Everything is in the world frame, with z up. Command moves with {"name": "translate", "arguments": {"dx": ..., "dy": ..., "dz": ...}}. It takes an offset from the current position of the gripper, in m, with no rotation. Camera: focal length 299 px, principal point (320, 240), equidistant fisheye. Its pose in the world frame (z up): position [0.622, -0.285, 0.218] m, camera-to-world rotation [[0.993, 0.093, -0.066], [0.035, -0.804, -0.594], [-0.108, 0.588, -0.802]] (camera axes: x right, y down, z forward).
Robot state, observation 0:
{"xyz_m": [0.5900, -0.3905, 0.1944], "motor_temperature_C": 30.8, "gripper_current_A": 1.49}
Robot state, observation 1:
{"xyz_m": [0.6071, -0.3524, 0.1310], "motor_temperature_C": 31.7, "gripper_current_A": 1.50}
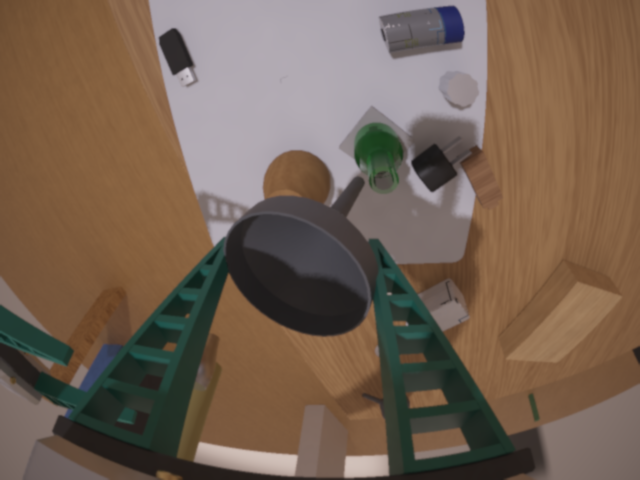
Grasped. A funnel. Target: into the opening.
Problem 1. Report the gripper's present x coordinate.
0.6071
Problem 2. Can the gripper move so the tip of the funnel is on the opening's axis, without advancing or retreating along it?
{"name": "translate", "arguments": {"dx": 0.0136, "dy": 0.0011, "dz": 0.0000}}
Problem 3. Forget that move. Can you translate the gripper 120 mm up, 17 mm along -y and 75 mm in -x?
{"name": "translate", "arguments": {"dx": -0.0750, "dy": -0.0170, "dz": 0.1200}}
